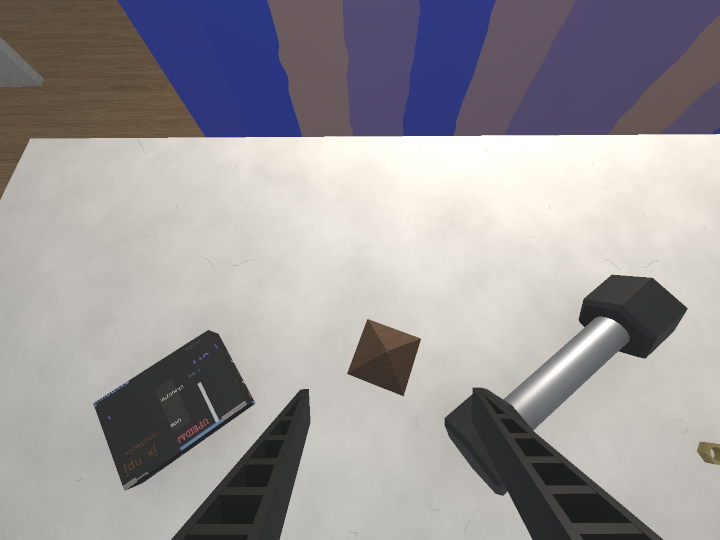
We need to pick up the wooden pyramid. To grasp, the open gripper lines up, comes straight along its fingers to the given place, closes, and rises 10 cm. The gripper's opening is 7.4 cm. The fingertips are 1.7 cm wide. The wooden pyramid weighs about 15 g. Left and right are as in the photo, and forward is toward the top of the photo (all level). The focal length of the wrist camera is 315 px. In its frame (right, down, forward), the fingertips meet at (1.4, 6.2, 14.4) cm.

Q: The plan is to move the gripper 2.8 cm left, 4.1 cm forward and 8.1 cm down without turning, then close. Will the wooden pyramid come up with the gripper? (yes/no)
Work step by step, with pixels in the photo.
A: Open fingertips: (293, 341) and (392, 339)
Their height above the table: 1.9 cm
Way in: a finger hits the wooden pyramid at (394, 356).
Answer: no

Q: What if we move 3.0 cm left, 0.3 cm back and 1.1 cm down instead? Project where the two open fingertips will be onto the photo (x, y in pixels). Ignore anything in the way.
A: (251, 411) and (402, 410)

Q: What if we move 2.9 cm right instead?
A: (373, 405) and (537, 404)

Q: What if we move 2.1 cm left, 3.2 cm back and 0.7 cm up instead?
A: (250, 491) and (434, 490)
